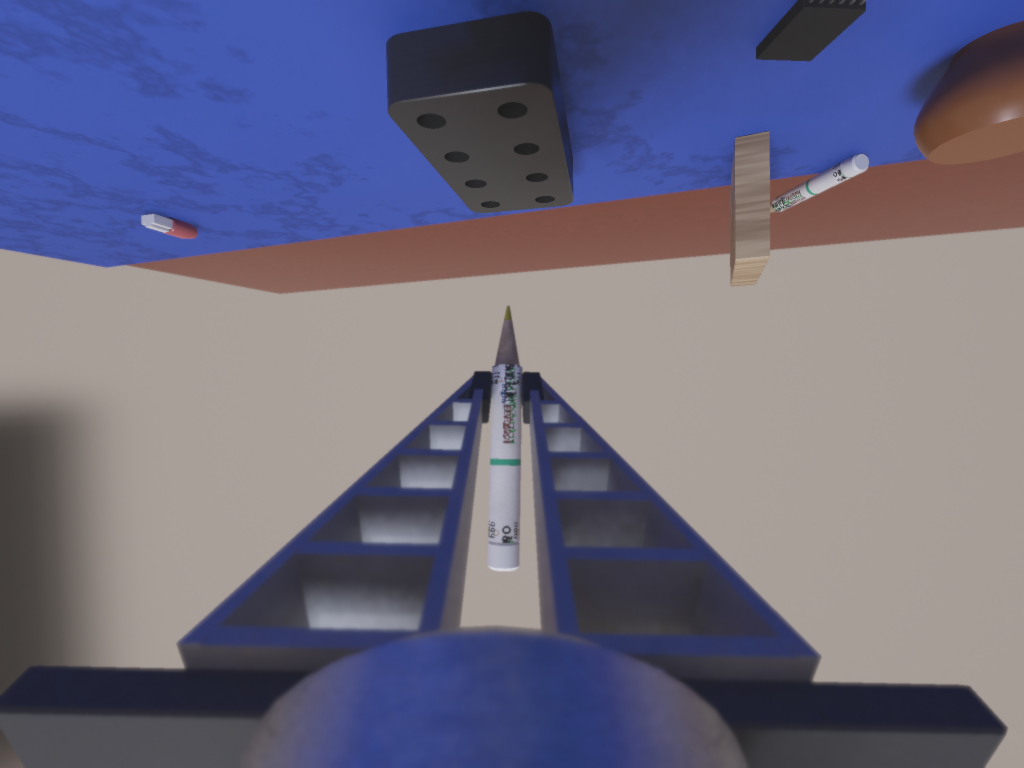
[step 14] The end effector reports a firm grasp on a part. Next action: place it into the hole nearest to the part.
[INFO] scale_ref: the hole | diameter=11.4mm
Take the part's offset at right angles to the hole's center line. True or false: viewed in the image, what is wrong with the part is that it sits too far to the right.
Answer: False

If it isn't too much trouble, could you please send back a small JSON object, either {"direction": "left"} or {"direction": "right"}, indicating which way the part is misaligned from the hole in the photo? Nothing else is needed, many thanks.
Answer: {"direction": "left"}

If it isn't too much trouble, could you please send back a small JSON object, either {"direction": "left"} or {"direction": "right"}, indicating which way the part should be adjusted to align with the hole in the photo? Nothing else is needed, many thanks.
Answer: {"direction": "right"}

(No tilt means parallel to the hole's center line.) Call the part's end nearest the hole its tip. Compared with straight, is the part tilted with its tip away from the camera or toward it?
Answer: It's tilted with its tip away from the camera.

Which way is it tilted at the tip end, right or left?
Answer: right

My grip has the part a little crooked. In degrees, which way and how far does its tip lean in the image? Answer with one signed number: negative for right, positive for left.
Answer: -2°

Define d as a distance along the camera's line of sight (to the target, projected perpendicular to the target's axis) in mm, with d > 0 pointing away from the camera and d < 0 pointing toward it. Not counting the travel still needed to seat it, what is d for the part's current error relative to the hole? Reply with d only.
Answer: -4.6

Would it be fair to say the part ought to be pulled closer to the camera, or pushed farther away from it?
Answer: pushed
